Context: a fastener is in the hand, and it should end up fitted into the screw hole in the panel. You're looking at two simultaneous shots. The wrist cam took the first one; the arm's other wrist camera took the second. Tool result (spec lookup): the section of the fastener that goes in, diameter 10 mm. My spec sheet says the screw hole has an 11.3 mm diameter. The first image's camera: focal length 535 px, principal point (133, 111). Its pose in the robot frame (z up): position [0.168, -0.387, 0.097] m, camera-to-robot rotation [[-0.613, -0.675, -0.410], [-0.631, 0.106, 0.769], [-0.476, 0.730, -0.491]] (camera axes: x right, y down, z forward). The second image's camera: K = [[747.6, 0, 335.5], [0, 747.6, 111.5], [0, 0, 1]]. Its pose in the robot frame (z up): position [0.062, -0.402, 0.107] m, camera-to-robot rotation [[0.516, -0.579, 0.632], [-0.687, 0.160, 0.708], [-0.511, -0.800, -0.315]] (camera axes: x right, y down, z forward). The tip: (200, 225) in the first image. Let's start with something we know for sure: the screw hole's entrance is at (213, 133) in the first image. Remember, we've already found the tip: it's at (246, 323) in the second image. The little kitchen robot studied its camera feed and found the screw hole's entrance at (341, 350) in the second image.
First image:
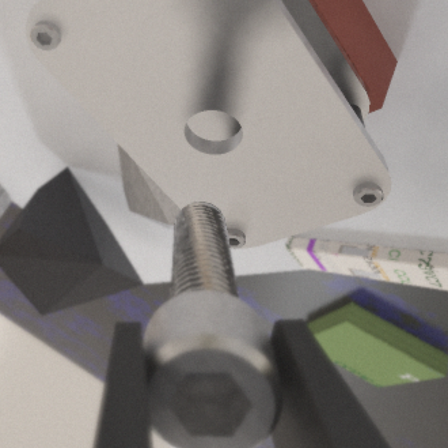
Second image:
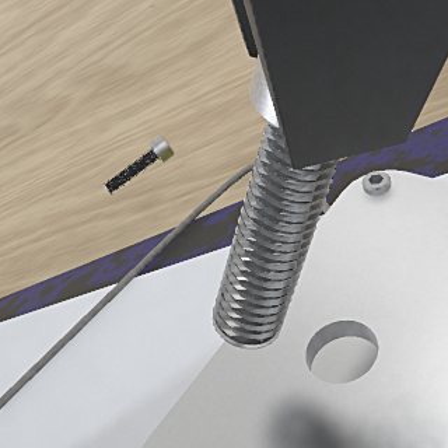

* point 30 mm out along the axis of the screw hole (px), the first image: (201, 262)
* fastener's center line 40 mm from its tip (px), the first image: (207, 367)
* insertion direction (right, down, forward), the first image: [0.17, -0.62, 0.77]
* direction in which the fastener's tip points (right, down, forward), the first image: [0.10, -0.21, 0.97]
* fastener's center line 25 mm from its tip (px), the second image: (290, 182)
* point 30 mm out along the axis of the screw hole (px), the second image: (300, 209)
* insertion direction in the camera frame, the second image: [0.18, 0.79, 0.58]
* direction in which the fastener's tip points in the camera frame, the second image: [-0.28, 0.83, 0.48]
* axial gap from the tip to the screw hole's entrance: 13.2 mm
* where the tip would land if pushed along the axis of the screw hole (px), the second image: (268, 378)
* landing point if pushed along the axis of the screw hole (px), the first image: (205, 175)
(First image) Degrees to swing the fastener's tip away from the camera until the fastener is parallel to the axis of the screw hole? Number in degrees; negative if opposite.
-27
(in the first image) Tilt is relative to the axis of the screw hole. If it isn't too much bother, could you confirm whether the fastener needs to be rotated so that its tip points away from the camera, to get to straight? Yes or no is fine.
No
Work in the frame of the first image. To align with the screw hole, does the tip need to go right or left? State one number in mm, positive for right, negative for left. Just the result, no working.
0.9
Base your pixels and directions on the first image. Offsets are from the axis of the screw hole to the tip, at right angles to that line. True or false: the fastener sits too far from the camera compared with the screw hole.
True
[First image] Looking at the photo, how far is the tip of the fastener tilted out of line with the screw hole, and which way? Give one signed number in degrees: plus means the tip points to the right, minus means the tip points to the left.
-4°
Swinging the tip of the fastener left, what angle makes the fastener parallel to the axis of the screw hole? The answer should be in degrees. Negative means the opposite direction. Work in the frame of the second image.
-27
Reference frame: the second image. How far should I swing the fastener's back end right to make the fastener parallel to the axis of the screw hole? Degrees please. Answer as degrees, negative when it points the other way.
-27
